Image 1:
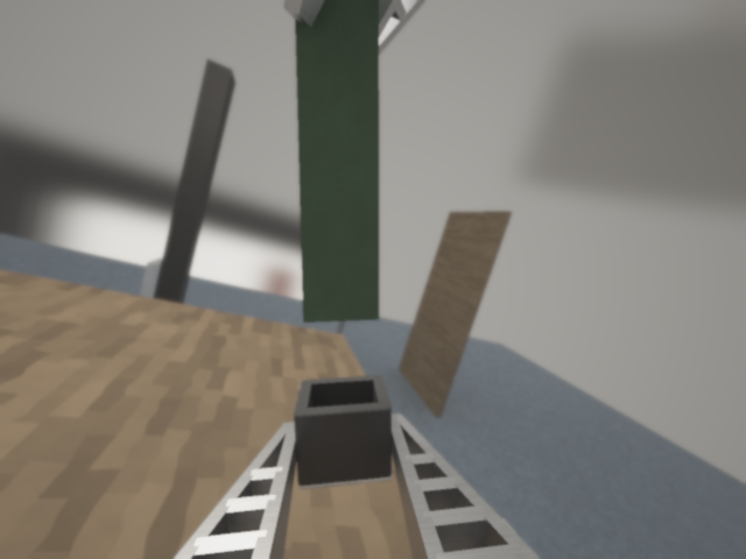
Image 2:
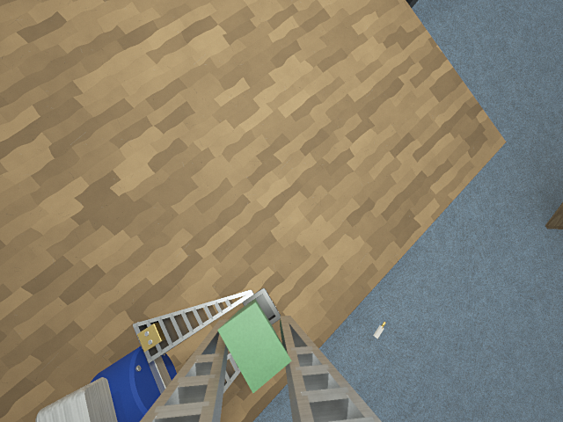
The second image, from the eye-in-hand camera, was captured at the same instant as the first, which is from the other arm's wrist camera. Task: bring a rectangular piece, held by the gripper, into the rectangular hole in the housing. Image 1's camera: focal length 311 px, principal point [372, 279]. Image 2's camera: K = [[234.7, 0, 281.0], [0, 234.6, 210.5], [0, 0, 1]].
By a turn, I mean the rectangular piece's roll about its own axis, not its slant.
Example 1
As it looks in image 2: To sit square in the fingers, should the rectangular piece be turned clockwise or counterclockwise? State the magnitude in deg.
32° clockwise
